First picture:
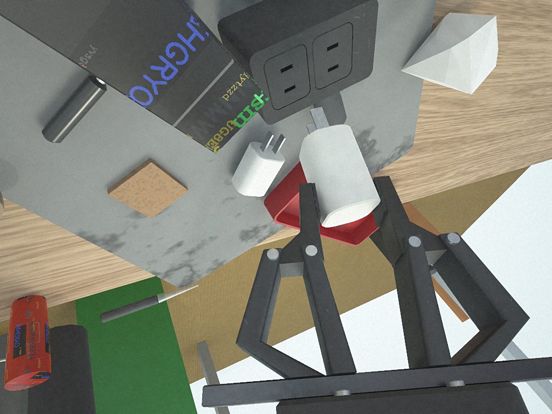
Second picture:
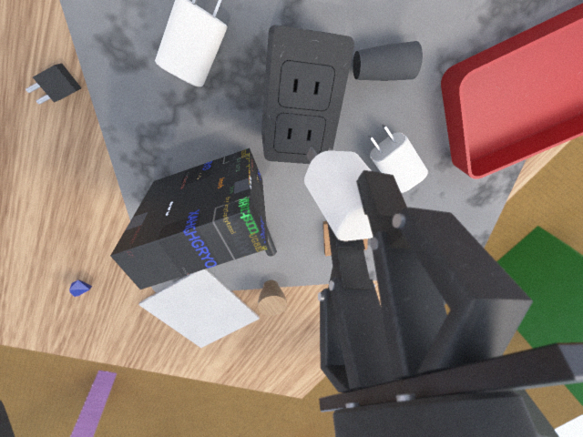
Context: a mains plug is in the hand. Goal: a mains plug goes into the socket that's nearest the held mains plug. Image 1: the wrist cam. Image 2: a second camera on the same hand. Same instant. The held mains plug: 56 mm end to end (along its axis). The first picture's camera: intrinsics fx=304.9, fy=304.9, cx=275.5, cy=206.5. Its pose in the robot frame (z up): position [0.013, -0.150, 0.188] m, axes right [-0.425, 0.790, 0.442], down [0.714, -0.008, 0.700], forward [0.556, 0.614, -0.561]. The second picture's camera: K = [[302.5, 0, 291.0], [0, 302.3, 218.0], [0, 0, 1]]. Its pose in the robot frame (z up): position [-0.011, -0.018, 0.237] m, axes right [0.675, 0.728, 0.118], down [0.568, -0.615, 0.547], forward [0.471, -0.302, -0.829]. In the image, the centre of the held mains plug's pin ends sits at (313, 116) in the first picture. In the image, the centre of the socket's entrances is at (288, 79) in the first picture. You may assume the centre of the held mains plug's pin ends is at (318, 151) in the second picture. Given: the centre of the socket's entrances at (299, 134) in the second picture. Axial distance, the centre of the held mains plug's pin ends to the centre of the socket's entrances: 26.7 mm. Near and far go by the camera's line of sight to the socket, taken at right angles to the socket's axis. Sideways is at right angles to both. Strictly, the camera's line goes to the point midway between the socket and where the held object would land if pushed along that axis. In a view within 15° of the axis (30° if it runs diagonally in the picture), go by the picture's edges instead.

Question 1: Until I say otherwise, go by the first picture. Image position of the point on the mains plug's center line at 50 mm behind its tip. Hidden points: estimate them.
(345, 202)
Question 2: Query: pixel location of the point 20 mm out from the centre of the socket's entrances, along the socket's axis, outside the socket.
(306, 97)
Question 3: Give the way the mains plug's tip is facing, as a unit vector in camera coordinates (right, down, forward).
[-0.26, -0.91, 0.32]
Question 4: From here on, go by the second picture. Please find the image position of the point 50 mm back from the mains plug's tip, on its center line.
(362, 213)
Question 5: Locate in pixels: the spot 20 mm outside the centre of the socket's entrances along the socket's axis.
(304, 145)
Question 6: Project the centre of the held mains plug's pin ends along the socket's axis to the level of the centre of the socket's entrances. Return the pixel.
(310, 136)
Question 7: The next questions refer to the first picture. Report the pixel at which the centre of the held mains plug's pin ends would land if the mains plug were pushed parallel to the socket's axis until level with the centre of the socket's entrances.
(289, 91)
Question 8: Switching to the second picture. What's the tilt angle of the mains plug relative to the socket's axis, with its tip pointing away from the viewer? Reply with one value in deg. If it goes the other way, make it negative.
-20
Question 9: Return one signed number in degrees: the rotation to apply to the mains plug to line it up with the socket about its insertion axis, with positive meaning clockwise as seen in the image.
-7
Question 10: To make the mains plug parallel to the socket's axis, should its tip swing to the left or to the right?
Right
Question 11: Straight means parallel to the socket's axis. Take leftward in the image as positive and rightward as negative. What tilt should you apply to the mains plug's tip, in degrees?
-6°
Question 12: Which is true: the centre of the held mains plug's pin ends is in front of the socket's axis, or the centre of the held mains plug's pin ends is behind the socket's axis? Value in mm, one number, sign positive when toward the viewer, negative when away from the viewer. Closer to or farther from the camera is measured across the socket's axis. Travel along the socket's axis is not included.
-4.6
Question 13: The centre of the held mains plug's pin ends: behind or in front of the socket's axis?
Behind
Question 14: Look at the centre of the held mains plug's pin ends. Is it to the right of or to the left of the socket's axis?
Right
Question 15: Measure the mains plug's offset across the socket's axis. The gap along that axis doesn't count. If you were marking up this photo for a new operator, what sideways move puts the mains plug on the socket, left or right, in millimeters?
Left, 5.8 mm
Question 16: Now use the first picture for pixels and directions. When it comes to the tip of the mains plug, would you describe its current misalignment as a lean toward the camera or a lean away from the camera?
Toward
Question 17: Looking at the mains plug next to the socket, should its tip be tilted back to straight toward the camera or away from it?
Its tip should be tilted back away from the camera.
